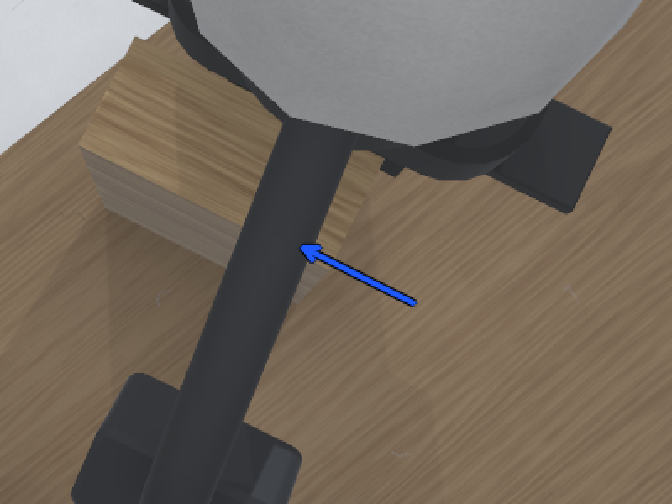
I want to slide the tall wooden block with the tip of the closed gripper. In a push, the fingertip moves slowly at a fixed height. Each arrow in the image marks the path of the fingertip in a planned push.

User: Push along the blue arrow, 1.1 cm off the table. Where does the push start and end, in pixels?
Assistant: From [413, 303] to [303, 247]

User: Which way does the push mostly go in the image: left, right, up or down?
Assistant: left

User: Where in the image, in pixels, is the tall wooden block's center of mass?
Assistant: [226, 186]

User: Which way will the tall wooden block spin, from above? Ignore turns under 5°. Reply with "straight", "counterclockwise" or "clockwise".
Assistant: straight
